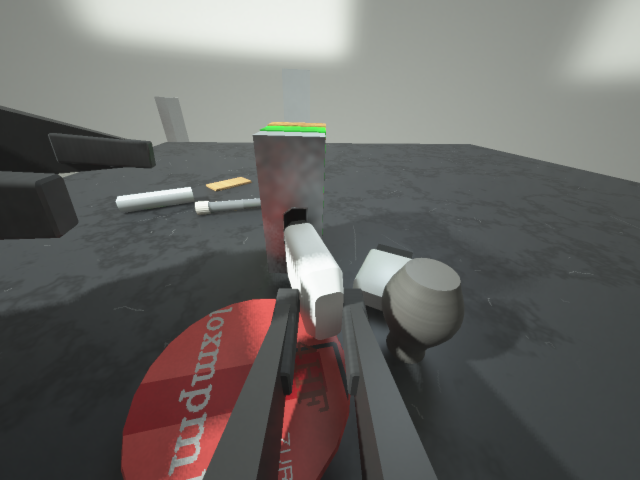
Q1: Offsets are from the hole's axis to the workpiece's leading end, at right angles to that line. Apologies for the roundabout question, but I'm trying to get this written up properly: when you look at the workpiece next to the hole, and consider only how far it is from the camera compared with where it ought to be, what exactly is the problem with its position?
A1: It's too far from the camera
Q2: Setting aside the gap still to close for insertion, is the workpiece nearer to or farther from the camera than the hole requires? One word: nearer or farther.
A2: farther
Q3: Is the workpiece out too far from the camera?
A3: Yes
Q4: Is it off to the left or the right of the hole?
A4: right
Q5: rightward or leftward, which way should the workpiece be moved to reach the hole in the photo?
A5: leftward
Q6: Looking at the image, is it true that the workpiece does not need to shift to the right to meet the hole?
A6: Yes
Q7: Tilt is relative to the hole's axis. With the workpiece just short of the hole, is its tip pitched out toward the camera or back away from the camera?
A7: Back away from the camera
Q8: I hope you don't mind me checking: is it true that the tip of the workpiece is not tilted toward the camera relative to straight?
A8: Yes
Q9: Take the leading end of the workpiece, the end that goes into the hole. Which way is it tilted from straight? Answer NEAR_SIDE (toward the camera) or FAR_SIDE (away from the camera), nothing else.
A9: FAR_SIDE
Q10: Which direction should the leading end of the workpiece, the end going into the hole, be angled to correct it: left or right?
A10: right
